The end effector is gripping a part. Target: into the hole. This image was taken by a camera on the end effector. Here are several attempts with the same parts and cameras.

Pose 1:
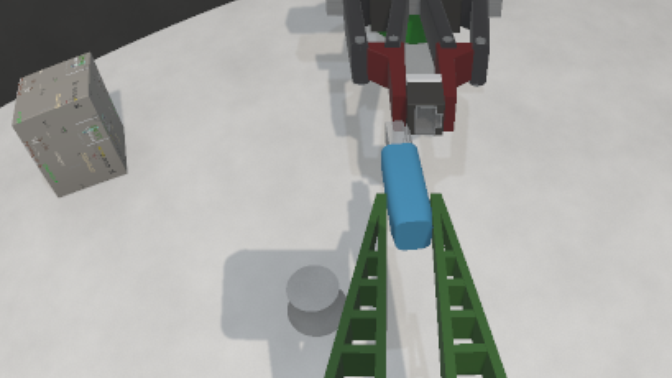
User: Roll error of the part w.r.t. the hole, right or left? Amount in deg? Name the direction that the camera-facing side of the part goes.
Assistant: 0°
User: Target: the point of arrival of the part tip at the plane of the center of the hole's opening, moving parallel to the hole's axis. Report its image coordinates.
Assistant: [394, 124]

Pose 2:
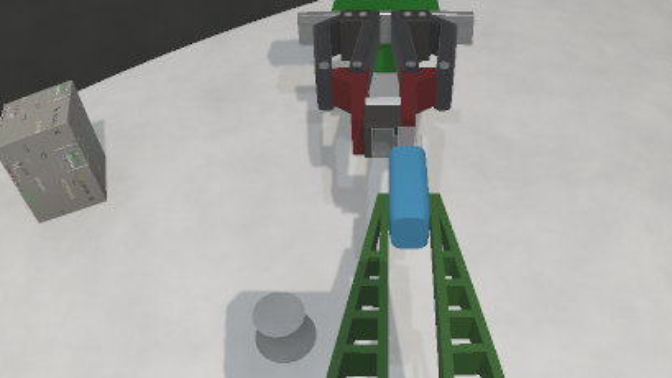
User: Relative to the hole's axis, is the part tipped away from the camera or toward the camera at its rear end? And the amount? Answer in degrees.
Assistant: 0°
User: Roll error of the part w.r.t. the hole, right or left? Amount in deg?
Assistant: 0°
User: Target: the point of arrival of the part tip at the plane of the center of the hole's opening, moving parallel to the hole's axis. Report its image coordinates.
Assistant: [406, 138]

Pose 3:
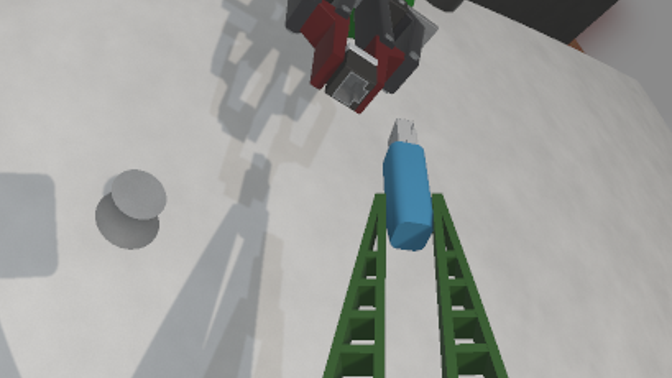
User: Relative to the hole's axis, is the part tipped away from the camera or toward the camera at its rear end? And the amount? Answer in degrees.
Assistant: away, 5°
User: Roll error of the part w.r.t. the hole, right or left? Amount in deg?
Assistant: left, 21°
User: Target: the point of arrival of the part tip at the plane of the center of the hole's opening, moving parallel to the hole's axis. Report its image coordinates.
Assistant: [400, 114]

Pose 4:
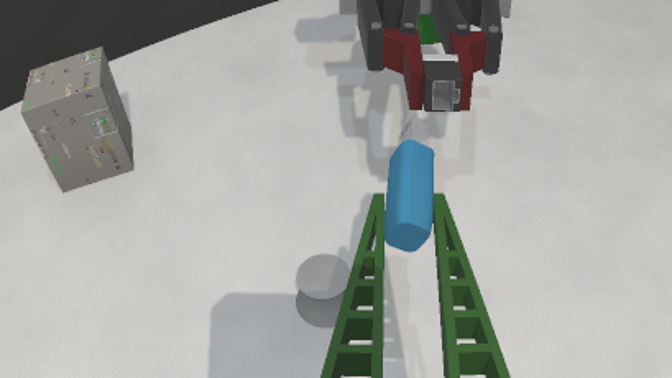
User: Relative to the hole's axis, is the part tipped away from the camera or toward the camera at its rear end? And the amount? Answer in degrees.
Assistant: away, 6°
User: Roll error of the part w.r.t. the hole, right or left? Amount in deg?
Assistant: right, 27°
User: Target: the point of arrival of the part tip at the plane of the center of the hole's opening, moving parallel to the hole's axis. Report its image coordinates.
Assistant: [412, 112]

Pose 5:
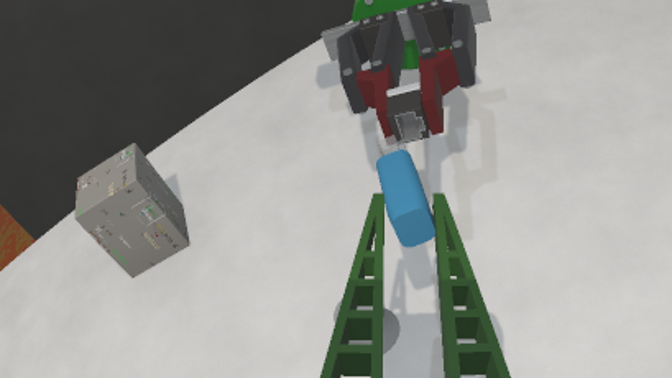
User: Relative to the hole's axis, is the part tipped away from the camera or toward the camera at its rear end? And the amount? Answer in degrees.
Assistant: toward, 6°
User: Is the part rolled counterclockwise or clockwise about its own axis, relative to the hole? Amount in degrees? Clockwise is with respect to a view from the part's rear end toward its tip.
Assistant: counterclockwise, 4°
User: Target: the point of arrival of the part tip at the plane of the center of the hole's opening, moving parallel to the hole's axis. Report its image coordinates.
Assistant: [391, 130]

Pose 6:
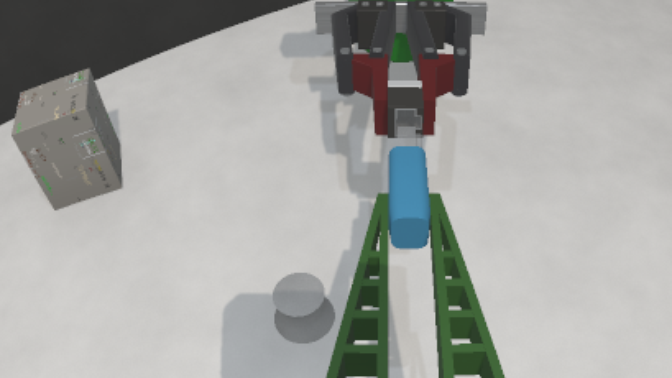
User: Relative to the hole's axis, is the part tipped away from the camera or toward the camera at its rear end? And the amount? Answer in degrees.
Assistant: 0°
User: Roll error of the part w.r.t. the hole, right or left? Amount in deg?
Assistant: 0°
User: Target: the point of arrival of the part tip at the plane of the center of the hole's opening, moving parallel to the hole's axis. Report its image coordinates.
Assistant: [405, 123]

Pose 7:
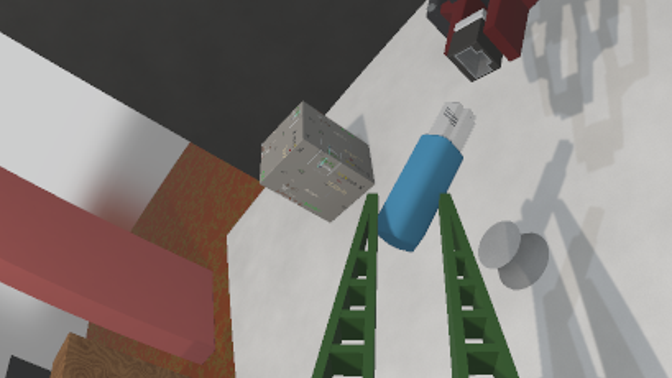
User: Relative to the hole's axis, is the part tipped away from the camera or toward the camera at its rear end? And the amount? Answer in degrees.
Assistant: away, 16°
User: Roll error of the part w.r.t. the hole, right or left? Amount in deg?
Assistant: right, 11°
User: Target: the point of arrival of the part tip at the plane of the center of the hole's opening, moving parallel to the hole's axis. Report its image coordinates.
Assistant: [469, 72]

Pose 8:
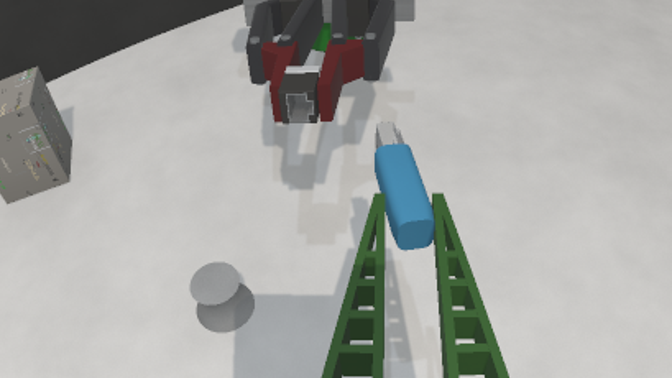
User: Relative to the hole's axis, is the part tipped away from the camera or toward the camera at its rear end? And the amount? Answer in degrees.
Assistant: away, 2°
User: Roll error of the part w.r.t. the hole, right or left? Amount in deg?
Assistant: right, 2°
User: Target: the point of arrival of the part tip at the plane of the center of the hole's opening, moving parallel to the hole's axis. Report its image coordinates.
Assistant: [384, 117]
